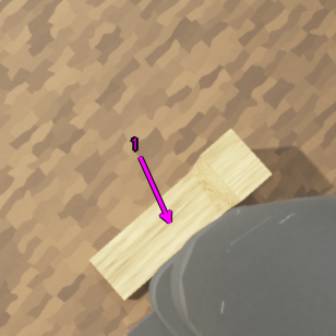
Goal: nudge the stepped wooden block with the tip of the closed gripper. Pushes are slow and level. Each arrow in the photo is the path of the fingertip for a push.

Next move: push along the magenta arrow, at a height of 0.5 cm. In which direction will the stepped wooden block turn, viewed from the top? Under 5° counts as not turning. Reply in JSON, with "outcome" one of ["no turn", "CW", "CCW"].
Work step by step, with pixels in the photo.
The push goes from (140, 158) to (169, 221).
In the photo, it goes mostly down.
The center of mass is at (196, 201).
The push's line passes left of the center of mass.
Pushing down, left of the center of mass, turns it counterclockwise.
Answer: {"outcome": "CCW"}
